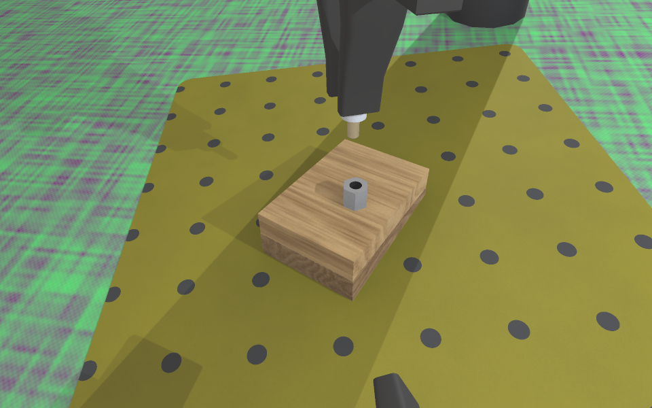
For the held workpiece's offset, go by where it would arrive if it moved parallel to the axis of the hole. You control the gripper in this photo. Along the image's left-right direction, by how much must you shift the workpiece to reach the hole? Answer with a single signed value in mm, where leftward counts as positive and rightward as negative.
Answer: -2 mm

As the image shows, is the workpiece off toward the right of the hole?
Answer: No

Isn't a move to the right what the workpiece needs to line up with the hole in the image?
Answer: Yes

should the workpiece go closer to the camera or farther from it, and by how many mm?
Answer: closer to the camera, 11 mm

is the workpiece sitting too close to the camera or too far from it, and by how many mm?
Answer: too far from the camera, 11 mm
